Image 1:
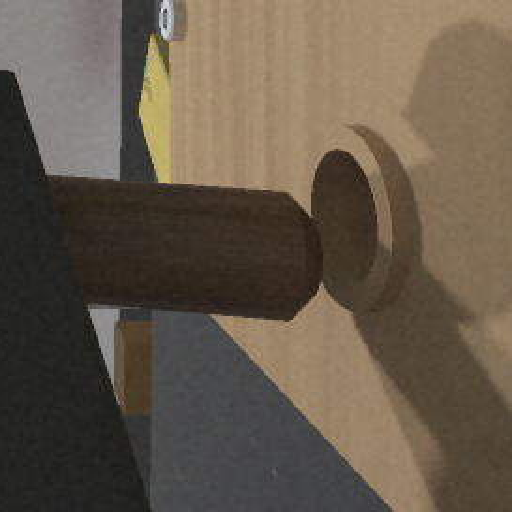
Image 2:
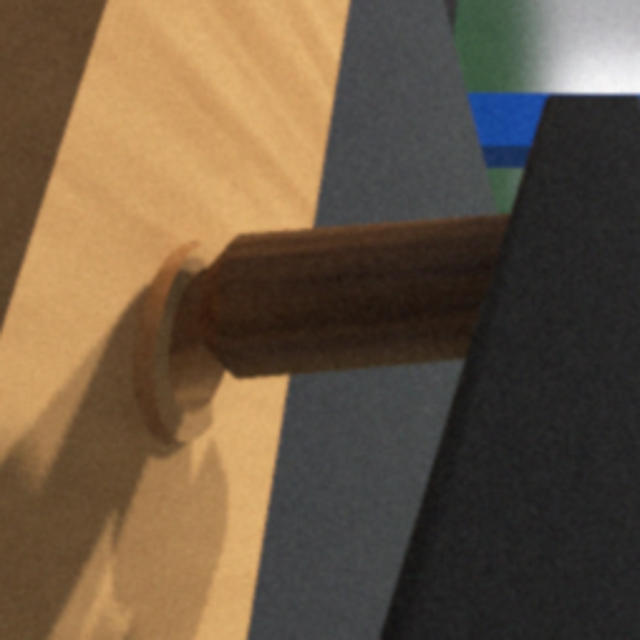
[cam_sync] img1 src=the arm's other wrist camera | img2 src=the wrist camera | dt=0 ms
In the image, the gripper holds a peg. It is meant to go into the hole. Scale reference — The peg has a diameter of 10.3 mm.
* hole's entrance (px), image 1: x=341, y=216
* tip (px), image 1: x=307, y=257
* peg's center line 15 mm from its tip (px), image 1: x=121, y=242
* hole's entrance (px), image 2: x=203, y=338
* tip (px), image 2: x=215, y=307
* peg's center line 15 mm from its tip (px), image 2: x=425, y=290
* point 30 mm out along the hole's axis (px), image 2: x=603, y=339
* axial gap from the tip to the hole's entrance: 2.0 mm
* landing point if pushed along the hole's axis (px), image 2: x=187, y=307
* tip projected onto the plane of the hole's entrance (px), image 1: x=332, y=257
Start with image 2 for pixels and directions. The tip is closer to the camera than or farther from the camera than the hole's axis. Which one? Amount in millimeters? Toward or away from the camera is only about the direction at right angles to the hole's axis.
closer, 3.2 mm
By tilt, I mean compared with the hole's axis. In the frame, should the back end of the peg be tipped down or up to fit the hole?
down
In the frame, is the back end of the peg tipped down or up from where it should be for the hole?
up
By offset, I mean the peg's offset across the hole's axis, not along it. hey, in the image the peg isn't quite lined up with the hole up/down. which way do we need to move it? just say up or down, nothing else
down
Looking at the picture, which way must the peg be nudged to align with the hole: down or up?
Down
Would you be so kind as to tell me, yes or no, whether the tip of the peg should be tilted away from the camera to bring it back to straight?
Yes
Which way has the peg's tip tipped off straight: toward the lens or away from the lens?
Toward the lens, by 5°.
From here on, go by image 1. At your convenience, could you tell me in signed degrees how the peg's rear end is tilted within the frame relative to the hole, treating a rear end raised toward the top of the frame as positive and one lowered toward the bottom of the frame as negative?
+5°
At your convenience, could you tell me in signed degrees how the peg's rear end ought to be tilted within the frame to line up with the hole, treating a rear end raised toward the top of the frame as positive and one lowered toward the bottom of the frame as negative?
-5°
